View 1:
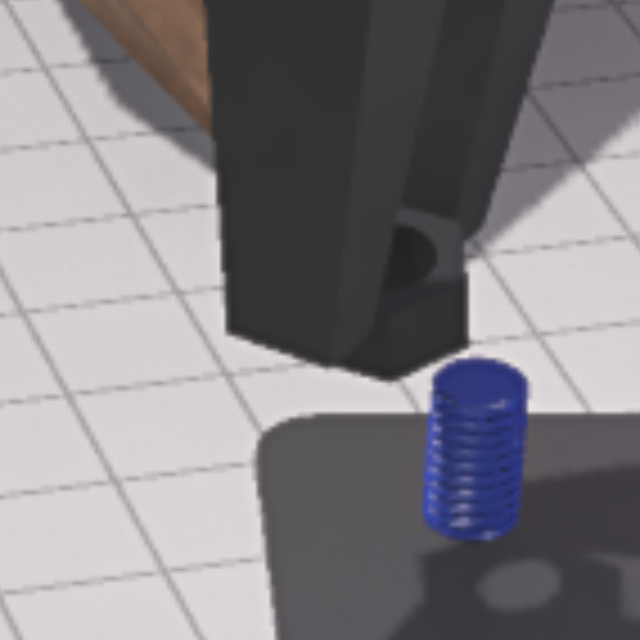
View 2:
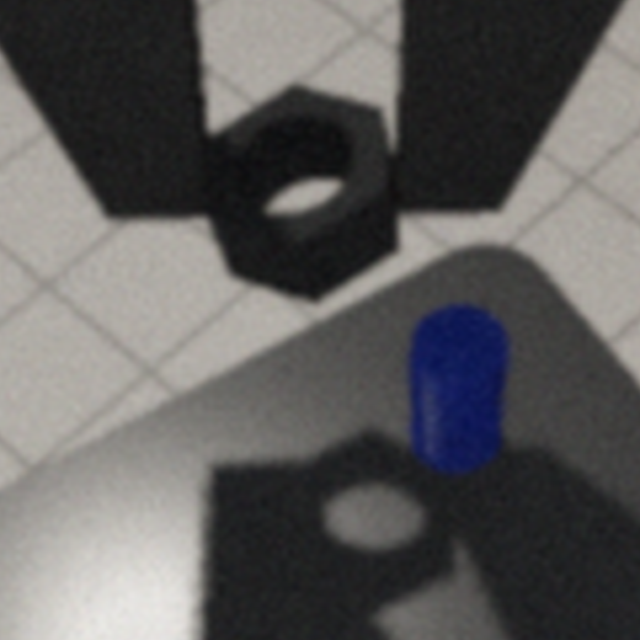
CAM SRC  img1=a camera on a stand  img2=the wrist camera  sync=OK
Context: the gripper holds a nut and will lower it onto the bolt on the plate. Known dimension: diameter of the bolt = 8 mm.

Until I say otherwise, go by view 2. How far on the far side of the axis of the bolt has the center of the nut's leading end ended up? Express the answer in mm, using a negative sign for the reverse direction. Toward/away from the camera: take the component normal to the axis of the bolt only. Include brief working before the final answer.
View 2: leading end at (314, 227), bolt at (459, 342)
View 1: leading end at (383, 327), bolt at (480, 380)
Let g be the gap along the axis, d the offset away from view 2's camera, and s the offset to the right in view 2
s ≈ -10.8 mm
In view 2 it looks 7.9 mm out along the axis: 0.6 g + 0.8 d + 0.06 s = 7.9
In view 1 it looks 3.5 mm out along the axis: 0.86 g + 0.2 d + 0.47 s = 3.5
Solving: g = 9.1 mm, d = 3.9 mm
=> 3.9
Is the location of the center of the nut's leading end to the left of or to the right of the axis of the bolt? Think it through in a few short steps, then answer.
Leading end at (314, 227), bolt at (459, 342)
Gap along the axis ≈ 9.1 mm
Pushed straight on, it lands at (320, 306)
Its miss has a component of 138.4 px to the left
Scale that way ≈ 12.78 px/mm
Offset = 138.4 / 12.78 = 10.8 mm
=> left
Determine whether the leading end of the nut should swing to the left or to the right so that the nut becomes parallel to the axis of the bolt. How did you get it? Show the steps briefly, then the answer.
Leading end at (314, 227)
10 mm back along its center line: (284, 128)
If it were straight, that would be at (306, 127)
The difference has a component of 22.2 px to the left
At about 14.64 px/mm, that's 22.2 / 14.64 = 1.5 mm
Its back end leans asin(1.5 / 10) = 9° that way, so its leading end points to the right
=> left
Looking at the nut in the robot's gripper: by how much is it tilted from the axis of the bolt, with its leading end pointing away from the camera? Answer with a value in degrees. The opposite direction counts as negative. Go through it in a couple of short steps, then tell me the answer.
Leading end at (314, 227)
10 mm back along its center line: (284, 128)
If it were straight, that would be at (306, 127)
The difference has a component of 1.4 px further from the camera
At about 11.35 px/mm, that's 1.4 / 11.35 = 0.1 mm
Its back end leans asin(0.1 / 10) = 1° that way, so its leading end points nearer to the camera
=> -1
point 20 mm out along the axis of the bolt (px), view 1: (498, 157)
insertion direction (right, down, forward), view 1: [-0.03, 0.82, 0.57]
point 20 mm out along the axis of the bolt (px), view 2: (468, 156)
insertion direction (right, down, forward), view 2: [0.05, 0.39, 0.92]
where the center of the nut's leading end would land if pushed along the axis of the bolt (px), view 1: (376, 428)
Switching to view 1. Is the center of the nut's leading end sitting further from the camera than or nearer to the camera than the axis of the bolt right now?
nearer
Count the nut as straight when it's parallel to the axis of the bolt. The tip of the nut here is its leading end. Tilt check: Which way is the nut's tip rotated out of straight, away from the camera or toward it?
The tip is rotated 8° away from the camera.
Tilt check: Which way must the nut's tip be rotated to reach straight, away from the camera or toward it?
The tip must be rotated 8° toward the camera.
